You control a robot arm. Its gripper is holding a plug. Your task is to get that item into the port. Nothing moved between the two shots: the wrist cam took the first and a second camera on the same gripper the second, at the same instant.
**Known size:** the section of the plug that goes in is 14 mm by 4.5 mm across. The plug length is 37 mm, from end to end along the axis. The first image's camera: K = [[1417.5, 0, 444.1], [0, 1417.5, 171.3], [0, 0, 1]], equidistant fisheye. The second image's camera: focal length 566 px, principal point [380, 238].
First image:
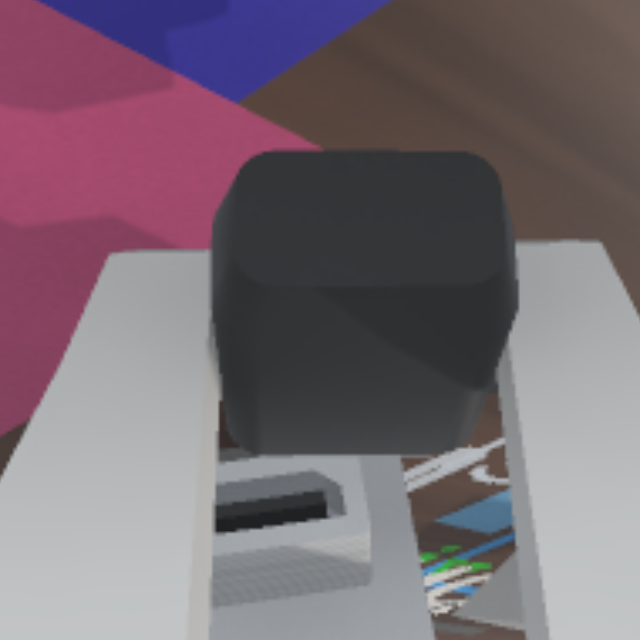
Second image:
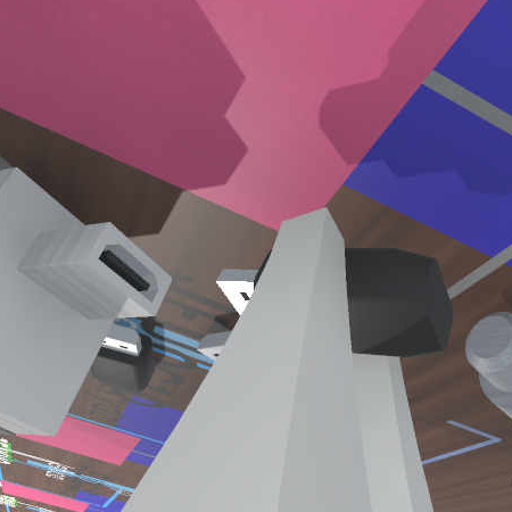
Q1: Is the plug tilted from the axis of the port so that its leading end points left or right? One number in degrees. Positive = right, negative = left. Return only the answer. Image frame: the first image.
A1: -3
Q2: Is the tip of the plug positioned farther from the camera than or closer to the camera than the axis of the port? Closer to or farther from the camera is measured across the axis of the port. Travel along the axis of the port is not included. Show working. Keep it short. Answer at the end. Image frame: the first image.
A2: The first image: leading end at [346, 430], port at [264, 502]
The second image: leading end at [239, 297], port at [132, 270]
Let g be the gap along the axis, d the offset away from the first image's camera, and s the offset to the right in the first image
s ≈ 7.7 mm
In the first image it looks 4.2 mm out along the axis: 0.34 g + 0.94 d - 0.08 s = 4.2
In the second image it looks 17.0 mm out along the axis: 0.69 g + 0.46 d + 0.56 s = 17.0
Solving: g = 19.7 mm, d = -2.0 mm
Final answer: closer
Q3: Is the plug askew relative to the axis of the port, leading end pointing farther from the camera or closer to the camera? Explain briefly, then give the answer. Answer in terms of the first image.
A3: Leading end at [346, 430]
30 mm back along its center line: [363, 271]
If it were straight, that would be at [336, 241]
The difference has a component of 31.7 px closer to the camera
At about 14.49 px/mm, that's 31.7 / 14.49 = 2.2 mm
Its back end leans asin(2.2 / 30) = 4° that way, so its leading end points farther from the camera
Final answer: farther
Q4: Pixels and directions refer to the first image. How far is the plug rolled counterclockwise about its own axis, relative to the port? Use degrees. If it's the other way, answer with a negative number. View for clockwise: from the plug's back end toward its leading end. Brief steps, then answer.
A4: Across its leading end, its midline runs from [258, 430] to [434, 429]
Matched to the port, that would run from [258, 442] to [433, 418]
So it's rolled about 8° clockwise
Final answer: -8
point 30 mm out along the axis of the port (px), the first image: [235, 365]
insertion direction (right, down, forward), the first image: [-0.04, 0.54, 0.84]
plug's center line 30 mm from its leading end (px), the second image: [395, 303]
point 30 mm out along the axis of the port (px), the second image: [269, 257]
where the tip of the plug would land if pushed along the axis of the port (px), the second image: [154, 302]
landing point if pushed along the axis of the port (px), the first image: [350, 511]
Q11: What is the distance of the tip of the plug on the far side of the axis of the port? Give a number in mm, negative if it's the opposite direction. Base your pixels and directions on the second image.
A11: 4.9
